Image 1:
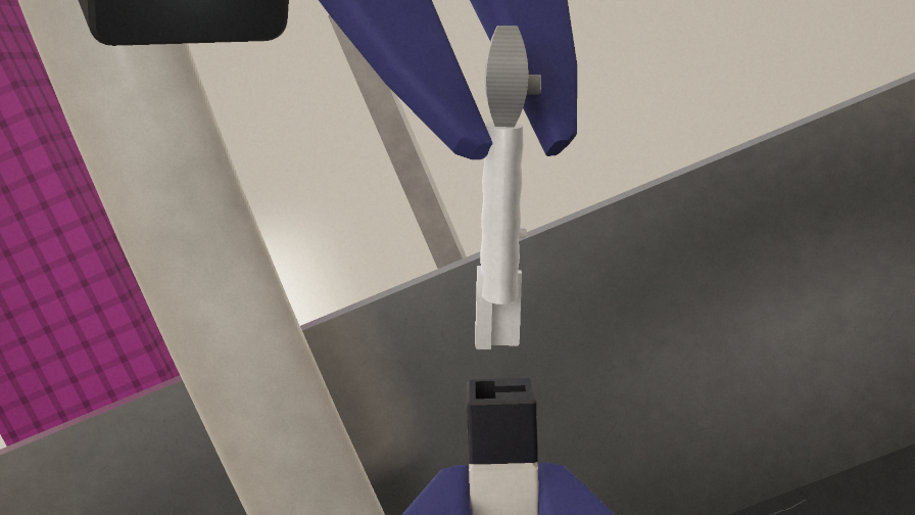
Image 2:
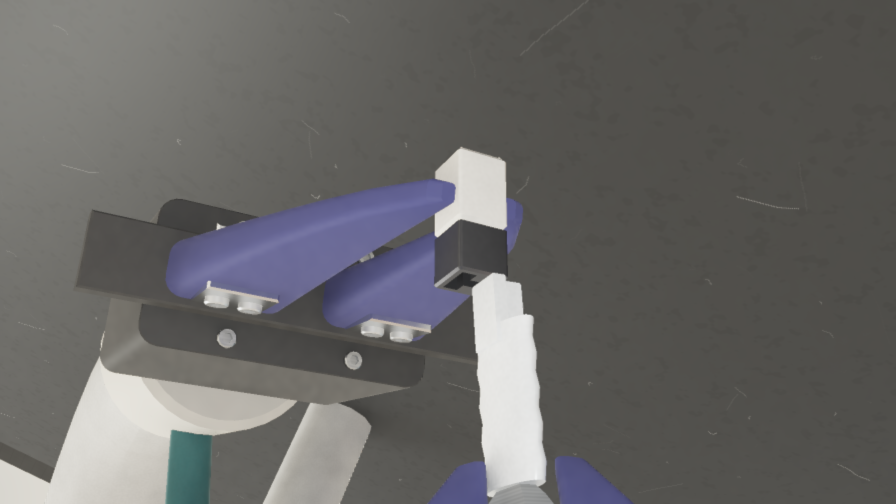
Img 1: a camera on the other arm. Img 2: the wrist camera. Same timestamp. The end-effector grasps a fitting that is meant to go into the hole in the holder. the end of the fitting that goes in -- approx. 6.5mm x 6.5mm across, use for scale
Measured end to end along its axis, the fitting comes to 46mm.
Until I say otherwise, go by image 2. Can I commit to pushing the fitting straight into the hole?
Not yet. Tilt the fitting's tail end 3 degrees left, pivoting on its tip. Move the fitting 4.8 mm left and 8.5 mm farther from the camera. Then push it straight in.
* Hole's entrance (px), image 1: [500, 389]
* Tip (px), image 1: [497, 343]
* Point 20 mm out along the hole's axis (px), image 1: [496, 250]
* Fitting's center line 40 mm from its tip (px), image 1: [505, 70]
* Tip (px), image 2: [499, 282]
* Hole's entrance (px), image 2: [470, 283]
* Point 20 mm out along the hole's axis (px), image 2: [471, 397]
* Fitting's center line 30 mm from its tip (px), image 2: [514, 471]
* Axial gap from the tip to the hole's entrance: 3.7 mm
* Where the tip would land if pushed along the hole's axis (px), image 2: [499, 262]
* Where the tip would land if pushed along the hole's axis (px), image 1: [497, 366]
